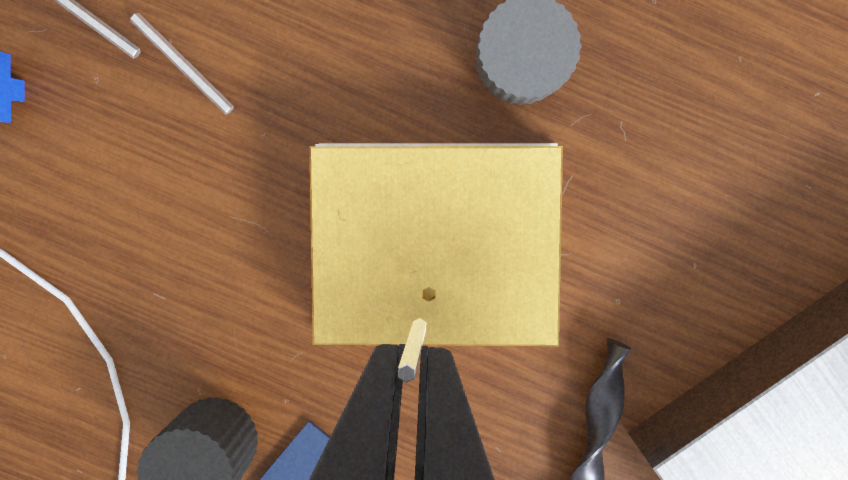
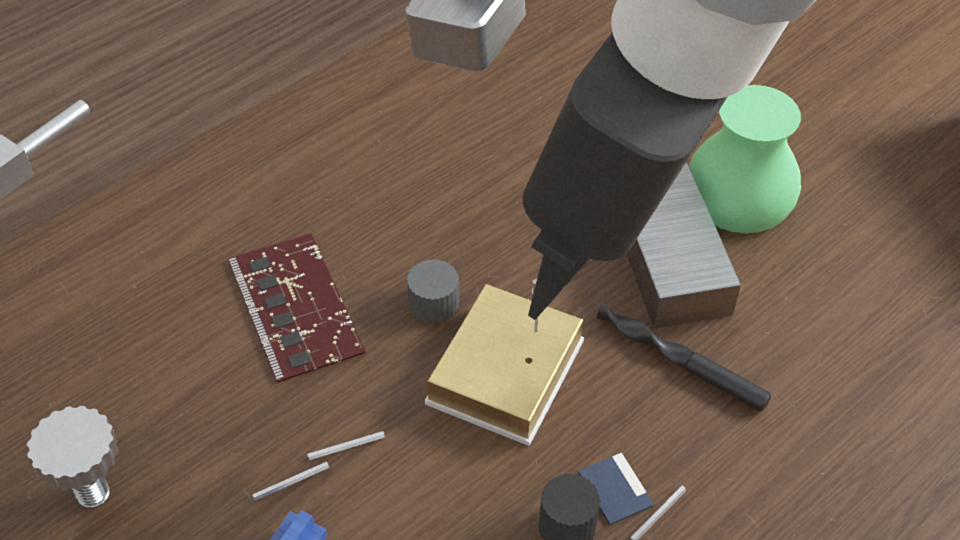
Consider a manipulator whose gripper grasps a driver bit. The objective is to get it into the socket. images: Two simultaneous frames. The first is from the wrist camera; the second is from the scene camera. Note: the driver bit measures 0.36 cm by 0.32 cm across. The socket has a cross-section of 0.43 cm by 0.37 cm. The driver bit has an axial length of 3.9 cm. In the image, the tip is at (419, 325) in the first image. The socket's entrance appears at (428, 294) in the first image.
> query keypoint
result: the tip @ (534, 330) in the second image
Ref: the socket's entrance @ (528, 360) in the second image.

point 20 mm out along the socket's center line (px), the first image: (427, 308)
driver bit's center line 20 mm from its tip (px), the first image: (413, 346)
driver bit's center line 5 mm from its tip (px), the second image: (534, 324)
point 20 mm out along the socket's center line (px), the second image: (530, 336)
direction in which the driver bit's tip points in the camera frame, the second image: [0.00, 0.62, 0.79]
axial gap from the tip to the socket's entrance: 0.0284 m
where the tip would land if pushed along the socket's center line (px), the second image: (531, 364)
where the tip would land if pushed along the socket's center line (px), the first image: (422, 302)
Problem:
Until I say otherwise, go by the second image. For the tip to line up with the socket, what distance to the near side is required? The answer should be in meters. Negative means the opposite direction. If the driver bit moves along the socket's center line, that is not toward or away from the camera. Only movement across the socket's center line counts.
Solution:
-0.0024
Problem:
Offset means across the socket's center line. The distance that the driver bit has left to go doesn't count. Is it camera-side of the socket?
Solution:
Yes.
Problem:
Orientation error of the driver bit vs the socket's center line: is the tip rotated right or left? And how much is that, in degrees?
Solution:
1° right
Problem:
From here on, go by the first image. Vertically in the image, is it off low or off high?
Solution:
Low
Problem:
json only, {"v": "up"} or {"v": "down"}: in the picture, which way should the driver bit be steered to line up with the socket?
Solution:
{"v": "up"}
